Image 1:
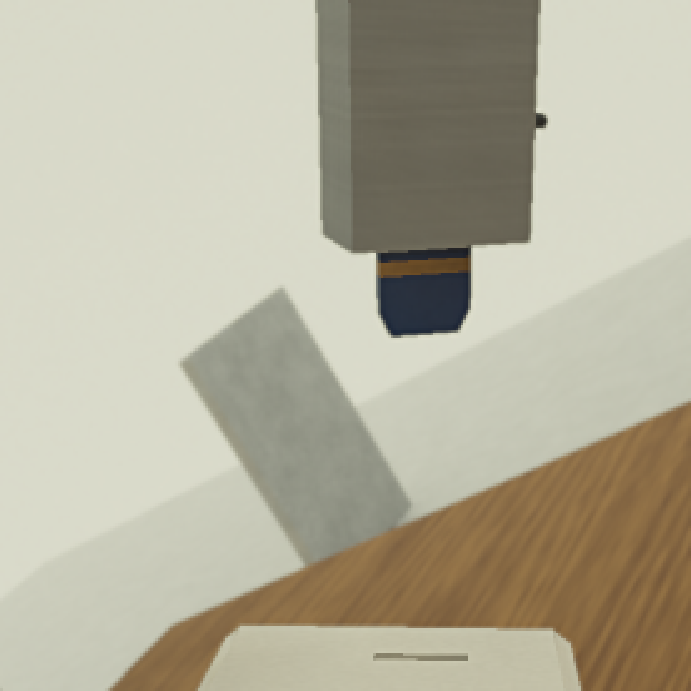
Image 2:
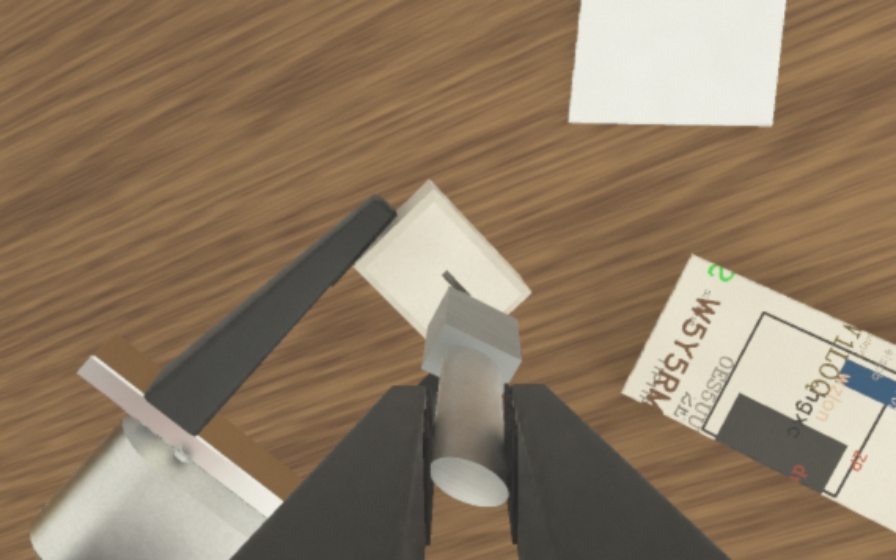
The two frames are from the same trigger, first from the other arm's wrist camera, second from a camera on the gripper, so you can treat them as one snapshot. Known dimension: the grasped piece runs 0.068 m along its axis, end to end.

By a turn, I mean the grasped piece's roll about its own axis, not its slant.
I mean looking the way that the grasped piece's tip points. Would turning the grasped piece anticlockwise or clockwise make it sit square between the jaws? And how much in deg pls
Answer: anticlockwise, 28°
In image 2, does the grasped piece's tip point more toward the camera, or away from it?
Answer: away
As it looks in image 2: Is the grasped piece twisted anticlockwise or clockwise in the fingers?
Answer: clockwise
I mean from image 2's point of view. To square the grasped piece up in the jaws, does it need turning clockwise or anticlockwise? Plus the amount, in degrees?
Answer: anticlockwise, 28°
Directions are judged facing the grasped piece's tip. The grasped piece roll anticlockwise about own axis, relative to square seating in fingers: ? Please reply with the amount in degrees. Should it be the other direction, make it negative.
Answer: +28
